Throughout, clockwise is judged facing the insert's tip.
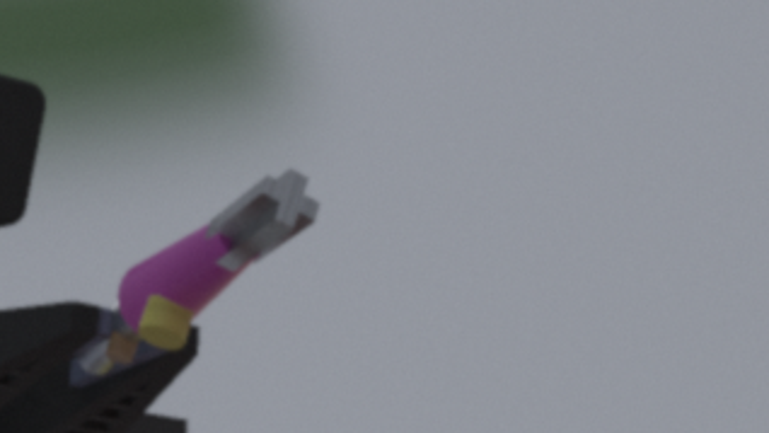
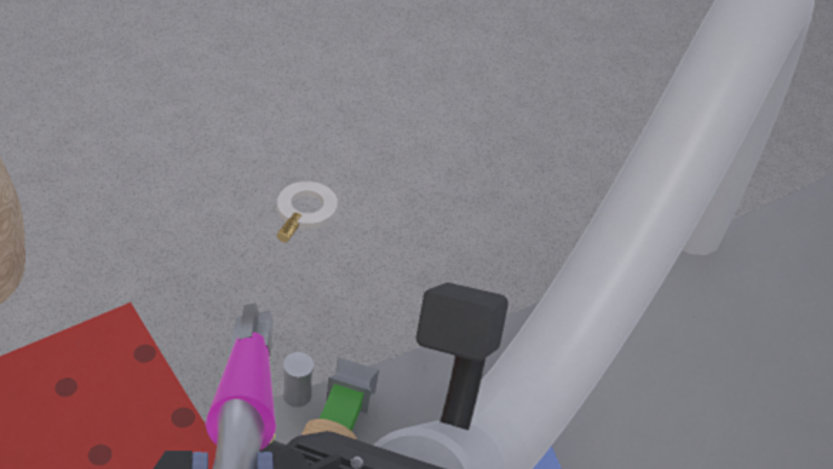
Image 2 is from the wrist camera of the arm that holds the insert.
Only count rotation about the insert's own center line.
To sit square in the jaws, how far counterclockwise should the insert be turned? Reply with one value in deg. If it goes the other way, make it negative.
16
